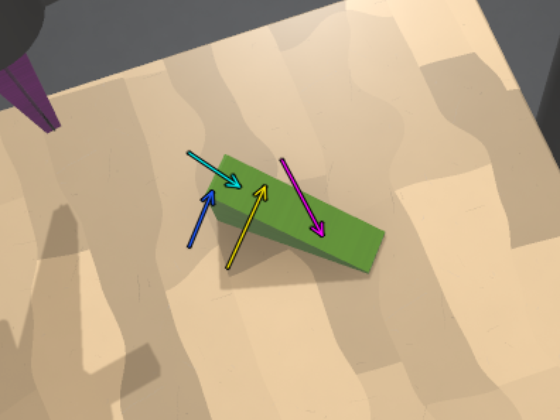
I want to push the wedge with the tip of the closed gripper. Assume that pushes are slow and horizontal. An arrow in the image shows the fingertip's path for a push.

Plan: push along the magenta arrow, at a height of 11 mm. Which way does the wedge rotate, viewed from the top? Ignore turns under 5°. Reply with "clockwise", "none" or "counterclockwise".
clockwise
